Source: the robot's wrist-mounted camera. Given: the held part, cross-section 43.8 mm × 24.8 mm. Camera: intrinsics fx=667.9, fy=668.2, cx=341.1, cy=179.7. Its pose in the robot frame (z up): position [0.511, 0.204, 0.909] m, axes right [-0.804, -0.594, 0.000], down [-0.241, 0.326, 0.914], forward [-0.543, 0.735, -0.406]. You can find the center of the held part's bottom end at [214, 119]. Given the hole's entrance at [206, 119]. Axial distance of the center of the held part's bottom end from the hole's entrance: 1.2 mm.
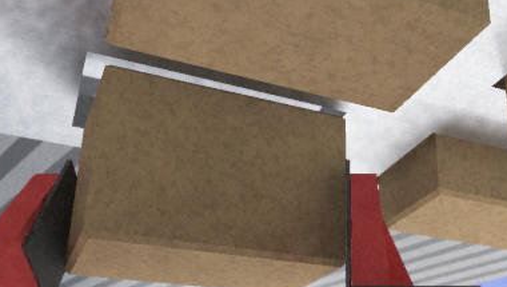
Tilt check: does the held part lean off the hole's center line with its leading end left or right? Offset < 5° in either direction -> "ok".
ok
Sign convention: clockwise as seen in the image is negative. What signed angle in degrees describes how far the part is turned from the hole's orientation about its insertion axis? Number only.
-2
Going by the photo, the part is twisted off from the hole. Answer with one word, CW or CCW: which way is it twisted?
CW
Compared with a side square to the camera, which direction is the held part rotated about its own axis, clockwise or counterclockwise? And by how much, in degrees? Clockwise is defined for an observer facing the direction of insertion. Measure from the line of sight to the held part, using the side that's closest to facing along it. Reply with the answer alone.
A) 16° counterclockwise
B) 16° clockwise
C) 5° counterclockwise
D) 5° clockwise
B
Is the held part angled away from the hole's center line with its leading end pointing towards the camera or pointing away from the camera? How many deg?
towards, 1°
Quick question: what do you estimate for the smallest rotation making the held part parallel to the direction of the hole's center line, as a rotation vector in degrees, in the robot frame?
[1, 2, 0]
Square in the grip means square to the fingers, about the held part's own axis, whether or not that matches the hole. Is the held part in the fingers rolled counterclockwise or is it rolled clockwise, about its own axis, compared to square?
clockwise
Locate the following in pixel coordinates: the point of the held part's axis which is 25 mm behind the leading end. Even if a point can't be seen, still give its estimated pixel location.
[206, 244]
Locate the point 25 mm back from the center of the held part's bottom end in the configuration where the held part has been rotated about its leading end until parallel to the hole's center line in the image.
[203, 243]
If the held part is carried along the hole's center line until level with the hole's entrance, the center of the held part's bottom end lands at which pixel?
[214, 113]
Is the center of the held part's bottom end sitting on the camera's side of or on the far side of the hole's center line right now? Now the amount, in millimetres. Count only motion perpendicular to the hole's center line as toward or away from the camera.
camera's side, 2.6 mm
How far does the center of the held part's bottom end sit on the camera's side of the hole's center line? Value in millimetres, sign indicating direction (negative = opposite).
2.6
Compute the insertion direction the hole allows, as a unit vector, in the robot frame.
[0.00, 0.00, -1.00]
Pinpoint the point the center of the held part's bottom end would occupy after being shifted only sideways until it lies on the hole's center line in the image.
[206, 124]
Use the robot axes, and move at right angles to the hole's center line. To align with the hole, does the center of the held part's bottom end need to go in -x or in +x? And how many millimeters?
+x, 0.2 mm
